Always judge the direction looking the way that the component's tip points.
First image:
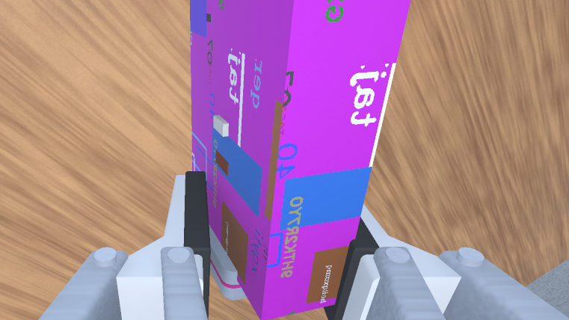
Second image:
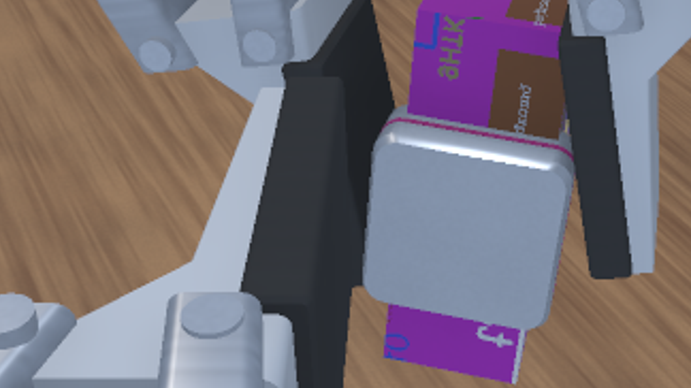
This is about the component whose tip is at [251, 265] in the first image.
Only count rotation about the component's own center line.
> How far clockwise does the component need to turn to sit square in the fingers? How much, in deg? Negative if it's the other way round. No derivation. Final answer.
15.8
